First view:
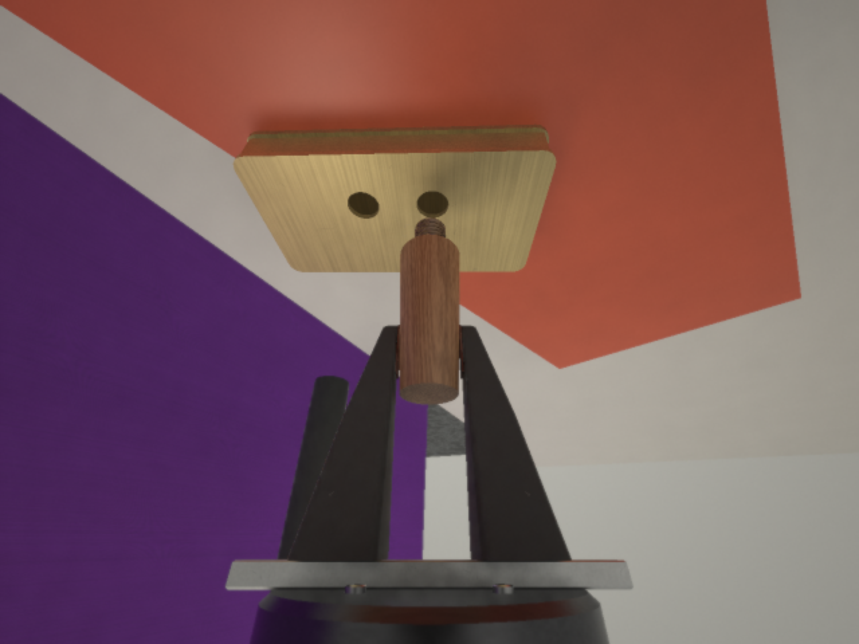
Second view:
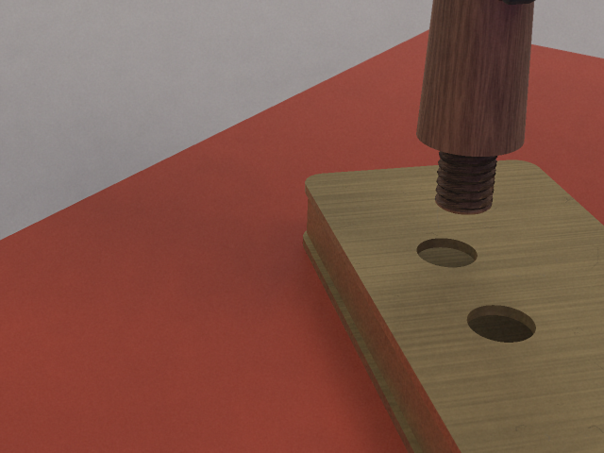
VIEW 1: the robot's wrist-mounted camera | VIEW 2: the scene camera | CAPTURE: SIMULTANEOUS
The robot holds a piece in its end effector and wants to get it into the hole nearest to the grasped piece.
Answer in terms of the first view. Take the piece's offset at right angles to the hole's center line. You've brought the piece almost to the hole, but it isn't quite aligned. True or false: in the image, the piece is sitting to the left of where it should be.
True
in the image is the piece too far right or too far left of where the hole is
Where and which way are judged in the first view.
too far left
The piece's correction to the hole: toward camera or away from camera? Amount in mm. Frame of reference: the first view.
Toward camera, 2.8 mm.
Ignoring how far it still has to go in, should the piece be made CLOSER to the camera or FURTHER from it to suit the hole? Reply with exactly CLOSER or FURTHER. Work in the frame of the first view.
CLOSER
